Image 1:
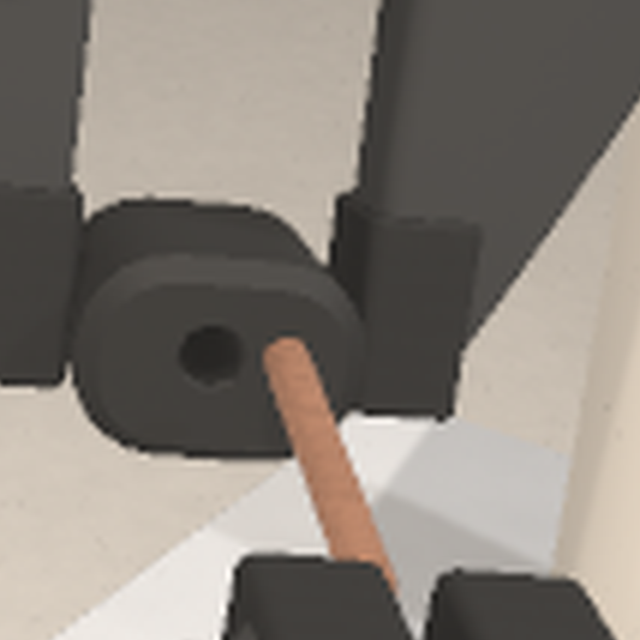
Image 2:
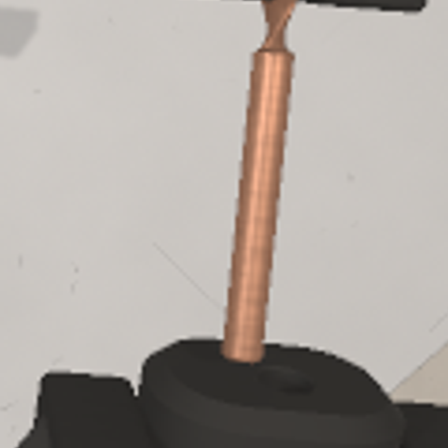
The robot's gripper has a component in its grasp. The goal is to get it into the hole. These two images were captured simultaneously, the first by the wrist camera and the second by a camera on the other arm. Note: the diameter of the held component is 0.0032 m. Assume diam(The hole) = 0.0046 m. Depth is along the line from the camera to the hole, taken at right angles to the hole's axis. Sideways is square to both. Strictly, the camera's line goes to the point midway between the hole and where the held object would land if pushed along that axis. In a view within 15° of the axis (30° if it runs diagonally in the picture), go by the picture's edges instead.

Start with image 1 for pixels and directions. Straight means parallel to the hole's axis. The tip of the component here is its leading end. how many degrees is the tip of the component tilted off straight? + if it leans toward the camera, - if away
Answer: +10.0°
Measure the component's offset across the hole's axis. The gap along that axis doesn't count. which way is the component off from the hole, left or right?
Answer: right
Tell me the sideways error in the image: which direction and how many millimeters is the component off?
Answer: Right, 4.6 mm
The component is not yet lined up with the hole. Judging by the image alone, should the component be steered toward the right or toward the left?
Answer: Toward the left
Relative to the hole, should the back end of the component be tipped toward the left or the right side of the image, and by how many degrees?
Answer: Toward the right side, 6.2 degrees
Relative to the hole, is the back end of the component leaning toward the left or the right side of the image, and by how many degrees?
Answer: Toward the left side, 6.2 degrees
